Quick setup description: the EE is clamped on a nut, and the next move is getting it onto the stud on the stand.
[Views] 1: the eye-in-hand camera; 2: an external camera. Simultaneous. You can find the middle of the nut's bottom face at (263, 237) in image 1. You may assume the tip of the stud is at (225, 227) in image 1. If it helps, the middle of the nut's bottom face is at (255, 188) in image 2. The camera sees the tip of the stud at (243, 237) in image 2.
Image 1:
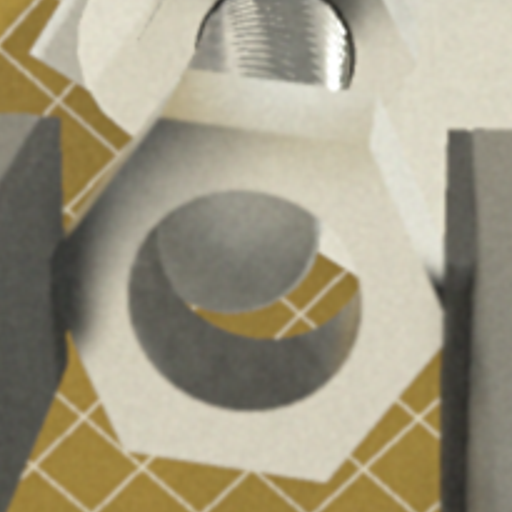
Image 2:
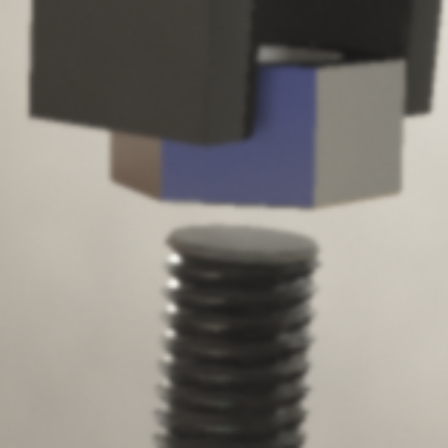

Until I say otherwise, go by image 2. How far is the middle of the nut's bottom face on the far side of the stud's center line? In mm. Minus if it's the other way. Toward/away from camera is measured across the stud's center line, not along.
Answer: 3.6
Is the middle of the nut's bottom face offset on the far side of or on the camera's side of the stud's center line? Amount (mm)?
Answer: 3.6 mm to the far side
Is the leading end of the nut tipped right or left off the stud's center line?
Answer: right
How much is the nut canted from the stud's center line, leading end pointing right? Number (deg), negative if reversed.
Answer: 3
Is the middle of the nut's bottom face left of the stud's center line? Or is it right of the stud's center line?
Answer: right
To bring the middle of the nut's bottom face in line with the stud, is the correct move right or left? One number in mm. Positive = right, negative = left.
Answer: -0.8
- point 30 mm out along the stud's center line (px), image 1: (175, 402)
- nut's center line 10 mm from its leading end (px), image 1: (249, 284)
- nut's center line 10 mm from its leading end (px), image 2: (257, 89)
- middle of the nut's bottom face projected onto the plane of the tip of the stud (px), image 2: (252, 232)
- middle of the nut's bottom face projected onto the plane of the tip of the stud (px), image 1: (268, 215)
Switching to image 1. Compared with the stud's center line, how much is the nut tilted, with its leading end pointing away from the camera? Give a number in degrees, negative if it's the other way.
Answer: 3
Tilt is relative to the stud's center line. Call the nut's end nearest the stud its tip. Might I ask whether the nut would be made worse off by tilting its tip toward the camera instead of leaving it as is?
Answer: No
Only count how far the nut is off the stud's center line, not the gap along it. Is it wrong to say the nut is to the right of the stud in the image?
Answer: No
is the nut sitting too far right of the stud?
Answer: yes
